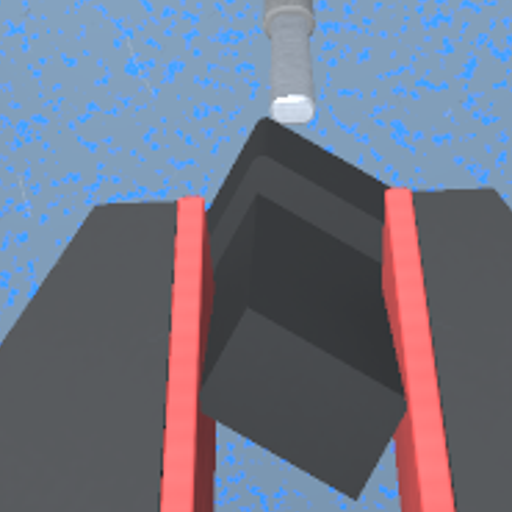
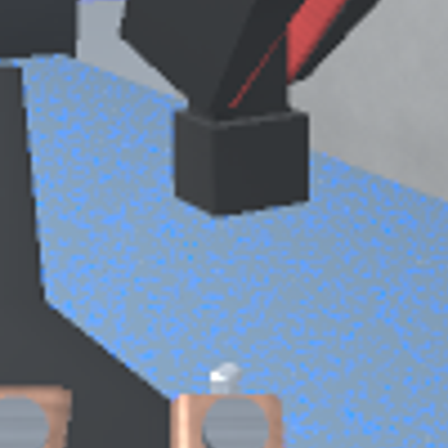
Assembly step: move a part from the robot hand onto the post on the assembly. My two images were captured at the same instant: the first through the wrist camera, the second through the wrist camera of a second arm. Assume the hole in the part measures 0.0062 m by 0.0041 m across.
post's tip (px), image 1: [293, 111]
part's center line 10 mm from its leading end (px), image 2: [239, 133]
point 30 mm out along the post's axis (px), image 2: [241, 181]
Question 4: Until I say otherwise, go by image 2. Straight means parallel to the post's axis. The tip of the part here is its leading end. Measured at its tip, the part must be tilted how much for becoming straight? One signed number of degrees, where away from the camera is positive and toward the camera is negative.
+2°
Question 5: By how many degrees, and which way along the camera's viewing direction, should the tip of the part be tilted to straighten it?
2° away from the camera
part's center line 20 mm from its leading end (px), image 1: [299, 300]
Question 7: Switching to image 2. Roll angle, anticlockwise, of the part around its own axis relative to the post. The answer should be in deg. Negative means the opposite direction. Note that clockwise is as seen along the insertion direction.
-32
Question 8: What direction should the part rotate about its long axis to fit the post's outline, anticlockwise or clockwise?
anticlockwise
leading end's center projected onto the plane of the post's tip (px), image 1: [293, 113]
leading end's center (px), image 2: [241, 199]
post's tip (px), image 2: [226, 369]
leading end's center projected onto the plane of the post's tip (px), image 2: [227, 369]
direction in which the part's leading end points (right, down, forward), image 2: [0.02, 0.99, 0.15]
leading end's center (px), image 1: [297, 214]
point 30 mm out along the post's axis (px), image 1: [298, 225]
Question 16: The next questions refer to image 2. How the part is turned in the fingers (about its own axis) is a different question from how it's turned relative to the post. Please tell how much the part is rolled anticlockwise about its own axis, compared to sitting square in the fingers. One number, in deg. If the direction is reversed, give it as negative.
-32
